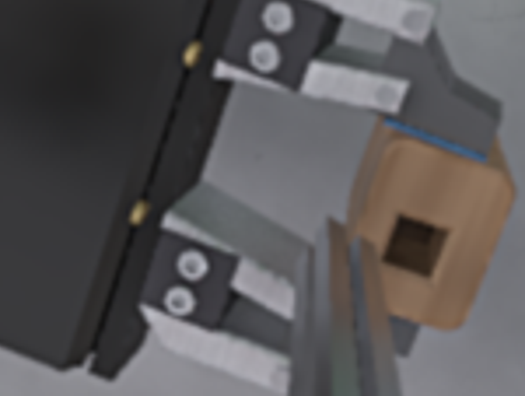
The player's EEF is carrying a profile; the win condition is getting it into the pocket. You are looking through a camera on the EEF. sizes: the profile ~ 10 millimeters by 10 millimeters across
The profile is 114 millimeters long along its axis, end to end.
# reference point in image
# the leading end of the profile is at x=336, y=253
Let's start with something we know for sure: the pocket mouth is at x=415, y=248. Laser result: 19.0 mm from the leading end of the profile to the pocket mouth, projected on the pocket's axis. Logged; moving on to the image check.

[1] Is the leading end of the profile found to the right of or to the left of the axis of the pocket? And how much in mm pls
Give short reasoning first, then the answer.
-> Tip at x=336, y=253, pocket at x=415, y=248
Gap along the axis ≈ 19.0 mm
Pushed straight in, it lands at x=341, y=217
Its miss has a component of 75.2 px left
Scale that way ≈ 5.21 px/mm
Offset = 75.2 / 5.21 = 14.4 mm
Answer: left, 14.4 mm

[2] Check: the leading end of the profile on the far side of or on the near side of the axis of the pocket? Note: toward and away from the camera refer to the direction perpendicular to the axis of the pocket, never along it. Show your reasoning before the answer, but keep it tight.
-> Tip at x=336, y=253, pocket at x=415, y=248
Gap along the axis ≈ 19.0 mm
Pushed straight in, it lands at x=341, y=217
Its miss has a component of 26.9 px to the near side
Scale that way ≈ 4.97 px/mm
Offset = 26.9 / 4.97 = 5.4 mm
Answer: near side

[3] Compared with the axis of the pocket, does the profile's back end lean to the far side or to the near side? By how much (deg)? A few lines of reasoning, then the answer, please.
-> Tip at x=336, y=253
50 mm back along its center line: x=341, y=365
If it were straight, that would be at x=314, y=390
The difference has a component of 25.6 px to the near side
At about 7.16 px/mm, that's 25.6 / 7.16 = 3.6 mm
Its back end leans asin(3.6 / 50) = 4° that way, so its tip points to the far side
Answer: near side, 4°

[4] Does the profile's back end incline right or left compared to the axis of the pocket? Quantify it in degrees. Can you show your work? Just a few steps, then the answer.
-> Tip at x=336, y=253
50 mm back along its center line: x=341, y=365
If it were straight, that would be at x=314, y=390
The difference has a component of 26.0 px right
At about 7.71 px/mm, that's 26.0 / 7.71 = 3.4 mm
Its back end leans asin(3.4 / 50) = 4° that way, so its tip points left
Answer: right, 4°

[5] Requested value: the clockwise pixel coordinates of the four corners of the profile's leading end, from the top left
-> x=327, y=214, x=375, y=244, x=344, y=291, x=296, y=262

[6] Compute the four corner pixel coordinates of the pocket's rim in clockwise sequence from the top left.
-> x=398, y=215, x=450, y=233, x=431, y=281, x=380, y=264

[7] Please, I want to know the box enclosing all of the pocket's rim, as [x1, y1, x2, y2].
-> [380, 215, 450, 281]

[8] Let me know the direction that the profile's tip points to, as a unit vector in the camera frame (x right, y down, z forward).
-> [-0.07, -0.12, 0.99]
